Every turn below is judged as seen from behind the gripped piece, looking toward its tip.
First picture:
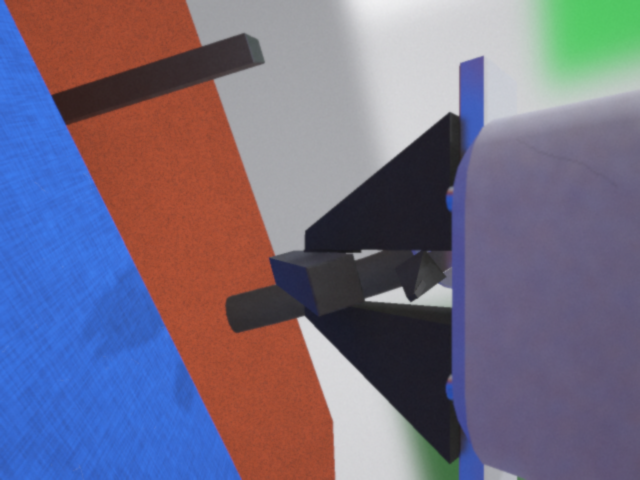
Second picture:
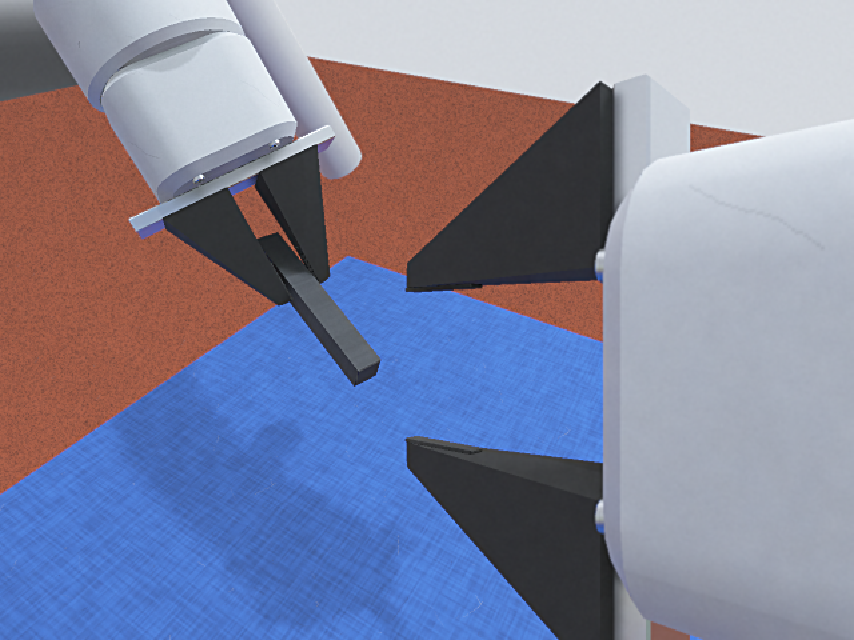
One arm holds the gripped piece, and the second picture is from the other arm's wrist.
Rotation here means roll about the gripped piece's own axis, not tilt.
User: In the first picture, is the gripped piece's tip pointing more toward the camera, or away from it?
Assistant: away
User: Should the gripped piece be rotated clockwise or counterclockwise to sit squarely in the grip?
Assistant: clockwise
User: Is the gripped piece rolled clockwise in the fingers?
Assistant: no
